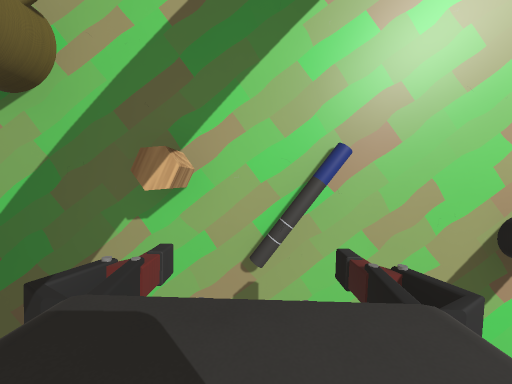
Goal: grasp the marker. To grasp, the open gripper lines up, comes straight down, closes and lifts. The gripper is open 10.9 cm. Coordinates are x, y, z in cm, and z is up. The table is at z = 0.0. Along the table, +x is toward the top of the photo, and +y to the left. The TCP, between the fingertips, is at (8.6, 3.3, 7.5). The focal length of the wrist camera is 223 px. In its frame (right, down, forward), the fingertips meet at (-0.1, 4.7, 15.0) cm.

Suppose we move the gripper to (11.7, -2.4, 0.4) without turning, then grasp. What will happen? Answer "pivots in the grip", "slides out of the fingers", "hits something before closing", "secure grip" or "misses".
secure grip
